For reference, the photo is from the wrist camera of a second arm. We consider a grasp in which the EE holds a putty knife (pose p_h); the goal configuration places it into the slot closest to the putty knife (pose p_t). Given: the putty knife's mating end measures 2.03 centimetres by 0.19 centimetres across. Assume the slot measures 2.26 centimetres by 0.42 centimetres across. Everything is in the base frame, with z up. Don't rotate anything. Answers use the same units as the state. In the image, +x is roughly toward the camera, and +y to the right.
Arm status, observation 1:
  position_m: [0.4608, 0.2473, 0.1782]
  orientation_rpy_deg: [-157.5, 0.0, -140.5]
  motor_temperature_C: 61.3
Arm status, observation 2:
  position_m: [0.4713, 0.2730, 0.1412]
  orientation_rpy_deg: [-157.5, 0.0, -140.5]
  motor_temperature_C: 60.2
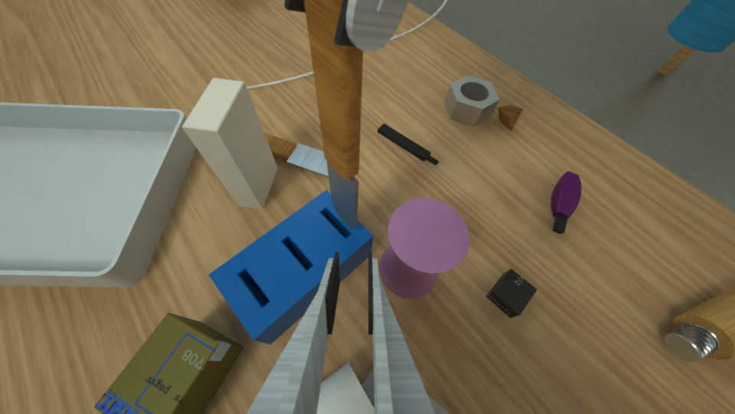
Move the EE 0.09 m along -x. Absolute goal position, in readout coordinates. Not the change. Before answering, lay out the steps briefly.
Now at [0.4713, 0.2730, 0.1412]
Move by [-0.0900, 0.0000, 0.0000]
x: 0.4713 - 0.0900 = 0.3813
y: 0.2730 + 0.0000 = 0.2730
z: 0.1412 + 0.0000 = 0.1412
Answer: [0.3813, 0.2730, 0.1412]
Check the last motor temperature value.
60.2 C
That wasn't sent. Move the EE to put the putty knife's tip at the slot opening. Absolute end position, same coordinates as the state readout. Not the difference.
[0.4705, 0.2678, 0.1375]
